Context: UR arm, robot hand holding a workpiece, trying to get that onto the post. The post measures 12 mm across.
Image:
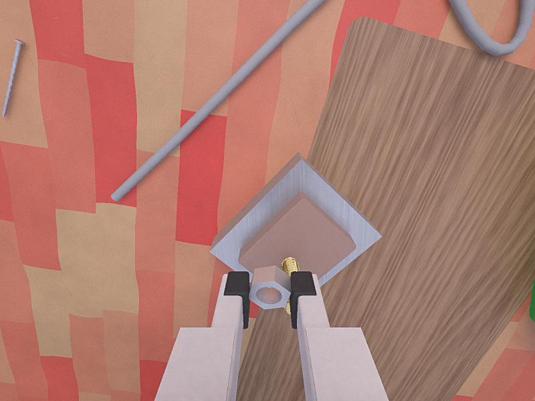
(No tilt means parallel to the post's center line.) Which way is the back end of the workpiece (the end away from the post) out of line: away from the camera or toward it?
Away from the camera
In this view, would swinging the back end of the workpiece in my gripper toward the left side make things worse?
Yes
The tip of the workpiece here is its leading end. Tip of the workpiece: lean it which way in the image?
Left
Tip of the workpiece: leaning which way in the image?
Right
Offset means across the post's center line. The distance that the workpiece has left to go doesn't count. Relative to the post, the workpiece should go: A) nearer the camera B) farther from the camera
B
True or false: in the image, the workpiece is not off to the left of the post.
False
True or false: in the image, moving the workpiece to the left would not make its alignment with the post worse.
False
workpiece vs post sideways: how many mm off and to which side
12 mm, left
